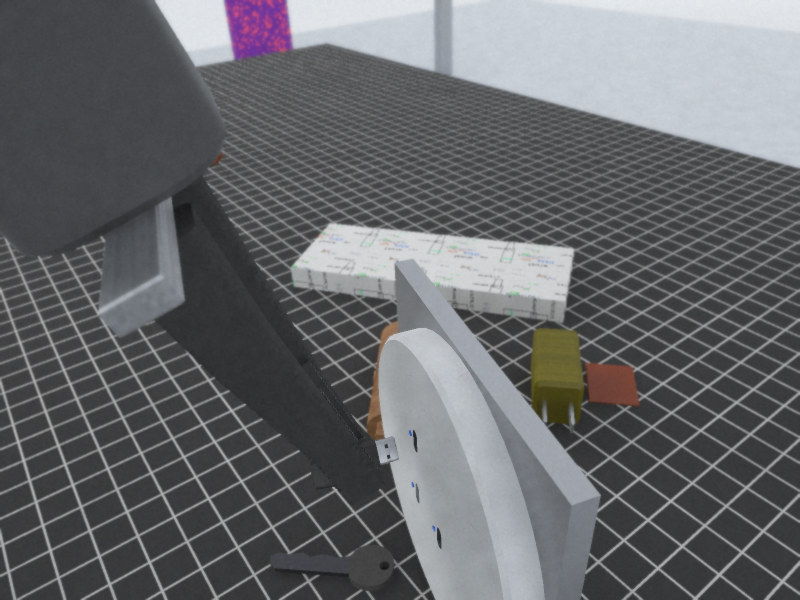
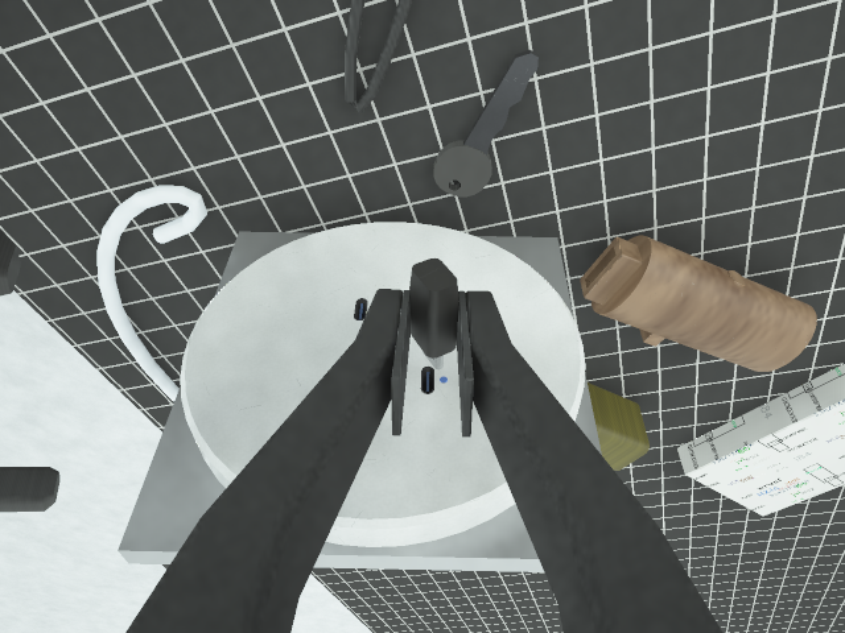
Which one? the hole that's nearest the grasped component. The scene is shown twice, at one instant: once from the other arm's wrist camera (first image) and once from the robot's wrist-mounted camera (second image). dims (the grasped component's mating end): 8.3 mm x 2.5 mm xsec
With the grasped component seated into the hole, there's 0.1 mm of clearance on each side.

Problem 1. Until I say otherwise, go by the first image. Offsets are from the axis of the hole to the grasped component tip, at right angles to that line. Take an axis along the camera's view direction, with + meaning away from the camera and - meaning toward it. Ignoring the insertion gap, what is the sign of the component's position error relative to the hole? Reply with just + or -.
+
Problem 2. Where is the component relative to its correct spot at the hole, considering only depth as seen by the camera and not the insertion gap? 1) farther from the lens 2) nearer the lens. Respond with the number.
1
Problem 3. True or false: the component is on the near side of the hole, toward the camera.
False
